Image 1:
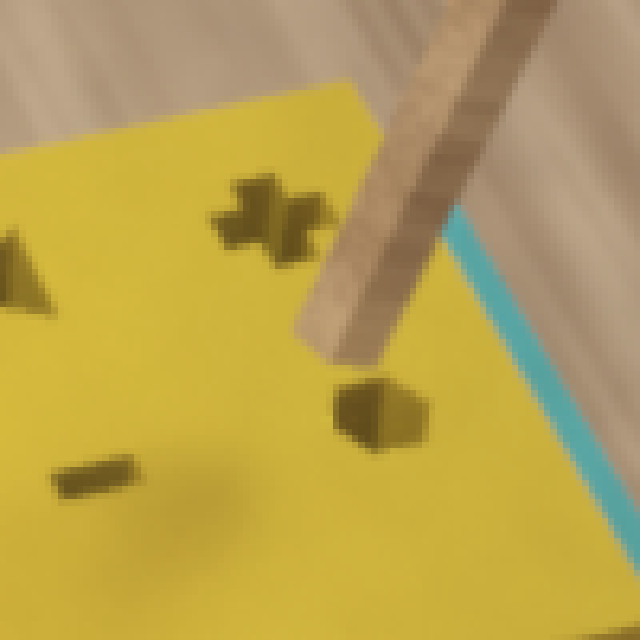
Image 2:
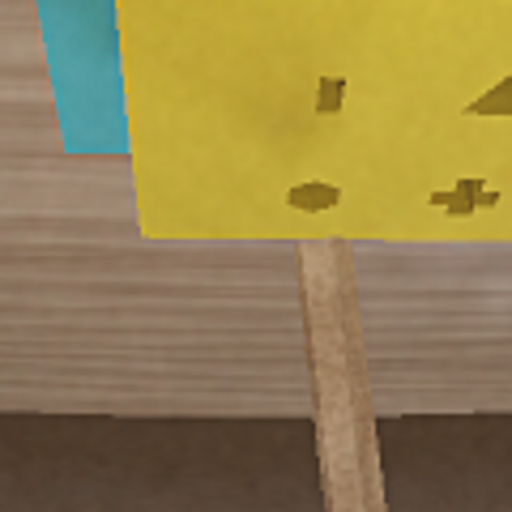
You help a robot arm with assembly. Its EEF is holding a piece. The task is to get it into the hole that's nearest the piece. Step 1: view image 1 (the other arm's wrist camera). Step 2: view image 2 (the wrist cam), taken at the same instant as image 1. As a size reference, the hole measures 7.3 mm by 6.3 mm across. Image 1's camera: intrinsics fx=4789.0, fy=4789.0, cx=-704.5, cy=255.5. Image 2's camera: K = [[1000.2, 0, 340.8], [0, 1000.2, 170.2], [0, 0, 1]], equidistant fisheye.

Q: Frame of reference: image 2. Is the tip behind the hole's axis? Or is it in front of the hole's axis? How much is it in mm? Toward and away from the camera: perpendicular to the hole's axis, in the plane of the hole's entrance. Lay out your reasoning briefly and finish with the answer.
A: Image 2: tip at (321, 242), hole at (313, 197)
Image 1: tip at (338, 338), hole at (380, 413)
Let g be the gap along the axis, d the offset away from image 2's camera, and s the offset to the right in image 2
s ≈ 0.7 mm
In image 2 it looks 5.4 mm out along the axis: 0.85 g + 0.52 d = 5.4
In image 1 it looks -3.7 mm across the axis (right is positive): 0.8 d - 0.6 s = -3.7
Solving: g = 8.9 mm, d = -4.1 mm
Answer: In front, 4.1 mm
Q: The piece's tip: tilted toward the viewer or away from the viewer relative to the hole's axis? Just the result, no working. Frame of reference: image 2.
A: Toward
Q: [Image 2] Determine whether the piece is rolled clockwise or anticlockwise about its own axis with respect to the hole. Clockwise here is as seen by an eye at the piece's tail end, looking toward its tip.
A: Clockwise
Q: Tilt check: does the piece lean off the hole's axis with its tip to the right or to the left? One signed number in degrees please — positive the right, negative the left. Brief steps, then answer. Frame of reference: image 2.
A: Tip at (321, 242)
30 mm back along its center line: (354, 498)
If it were straight, that would be at (335, 492)
The difference has a component of 19.4 px to the right
At about 9.15 px/mm, that's 19.4 / 9.15 = 2.1 mm
Its tail end leans asin(2.1 / 30) = 4° that way, so its tip points to the left
Answer: -4
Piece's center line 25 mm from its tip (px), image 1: (482, 41)
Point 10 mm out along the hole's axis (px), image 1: (398, 316)
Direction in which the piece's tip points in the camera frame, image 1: [-0.26, 0.79, 0.56]
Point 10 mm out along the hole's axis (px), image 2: (316, 268)
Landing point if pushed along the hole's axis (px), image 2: (318, 179)
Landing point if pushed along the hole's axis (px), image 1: (324, 423)
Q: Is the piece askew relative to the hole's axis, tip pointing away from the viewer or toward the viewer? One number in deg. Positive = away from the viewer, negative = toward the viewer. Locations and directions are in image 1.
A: -16
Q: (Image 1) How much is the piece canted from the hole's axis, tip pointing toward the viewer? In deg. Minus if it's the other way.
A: 16
